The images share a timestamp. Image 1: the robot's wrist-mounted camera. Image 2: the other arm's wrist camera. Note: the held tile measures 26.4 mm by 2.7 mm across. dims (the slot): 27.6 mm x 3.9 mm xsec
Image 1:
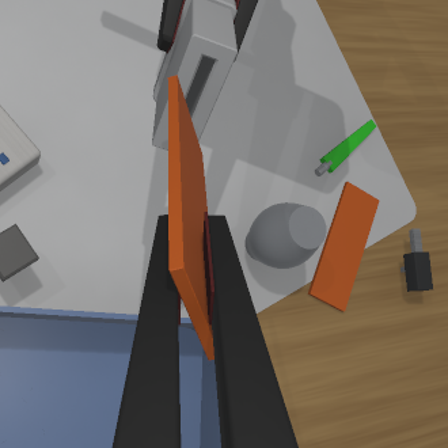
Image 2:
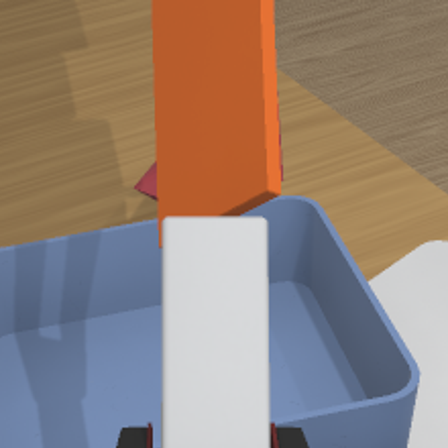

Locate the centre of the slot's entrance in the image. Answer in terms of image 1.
(192, 101)

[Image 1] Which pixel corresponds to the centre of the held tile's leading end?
(186, 117)

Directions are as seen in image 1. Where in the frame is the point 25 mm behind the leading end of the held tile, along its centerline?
(188, 163)

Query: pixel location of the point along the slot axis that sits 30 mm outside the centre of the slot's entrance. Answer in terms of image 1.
(191, 154)

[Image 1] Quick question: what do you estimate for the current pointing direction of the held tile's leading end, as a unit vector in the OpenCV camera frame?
[0.00, -0.68, 0.73]

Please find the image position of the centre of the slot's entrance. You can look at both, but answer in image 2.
(208, 268)

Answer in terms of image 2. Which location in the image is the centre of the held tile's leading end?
(215, 223)

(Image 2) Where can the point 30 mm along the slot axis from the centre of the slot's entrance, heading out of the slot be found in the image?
(207, 83)

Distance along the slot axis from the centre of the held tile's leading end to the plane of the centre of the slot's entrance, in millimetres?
7.8 mm

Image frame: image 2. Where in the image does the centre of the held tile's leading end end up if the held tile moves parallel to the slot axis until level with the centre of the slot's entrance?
(215, 272)

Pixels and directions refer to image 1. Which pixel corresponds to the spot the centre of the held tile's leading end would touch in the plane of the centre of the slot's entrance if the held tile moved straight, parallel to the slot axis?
(186, 105)

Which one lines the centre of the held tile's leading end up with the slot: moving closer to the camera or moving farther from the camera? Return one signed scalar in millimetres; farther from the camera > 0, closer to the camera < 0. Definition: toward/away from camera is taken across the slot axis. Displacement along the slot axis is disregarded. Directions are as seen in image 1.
-1.2

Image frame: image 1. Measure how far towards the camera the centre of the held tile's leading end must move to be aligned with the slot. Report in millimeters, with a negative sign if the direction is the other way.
1.2

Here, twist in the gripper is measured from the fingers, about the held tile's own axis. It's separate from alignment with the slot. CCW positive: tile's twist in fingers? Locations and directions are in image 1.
+18°

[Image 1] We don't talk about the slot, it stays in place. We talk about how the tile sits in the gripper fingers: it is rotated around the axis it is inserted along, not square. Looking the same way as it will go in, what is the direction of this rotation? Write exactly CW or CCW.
CCW

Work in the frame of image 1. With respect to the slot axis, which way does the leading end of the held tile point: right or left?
left

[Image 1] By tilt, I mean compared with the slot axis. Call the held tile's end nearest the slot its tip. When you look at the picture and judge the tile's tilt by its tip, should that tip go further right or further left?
The tip should go further right.

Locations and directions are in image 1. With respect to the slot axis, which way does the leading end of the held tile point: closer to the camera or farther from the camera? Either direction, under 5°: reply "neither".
neither

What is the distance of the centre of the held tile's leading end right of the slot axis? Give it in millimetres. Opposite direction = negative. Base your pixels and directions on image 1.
-1.7

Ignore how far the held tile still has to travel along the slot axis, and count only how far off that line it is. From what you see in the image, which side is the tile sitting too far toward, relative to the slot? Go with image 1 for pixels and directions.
The left

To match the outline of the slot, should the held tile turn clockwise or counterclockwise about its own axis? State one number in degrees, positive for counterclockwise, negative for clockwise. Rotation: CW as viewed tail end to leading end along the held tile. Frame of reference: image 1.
-37

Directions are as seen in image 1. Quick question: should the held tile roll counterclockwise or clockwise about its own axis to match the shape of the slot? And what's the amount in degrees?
37° clockwise

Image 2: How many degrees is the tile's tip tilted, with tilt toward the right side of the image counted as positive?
2°

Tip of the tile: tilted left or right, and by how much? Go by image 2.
Right by 2°

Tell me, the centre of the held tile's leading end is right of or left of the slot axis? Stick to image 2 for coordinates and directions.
right
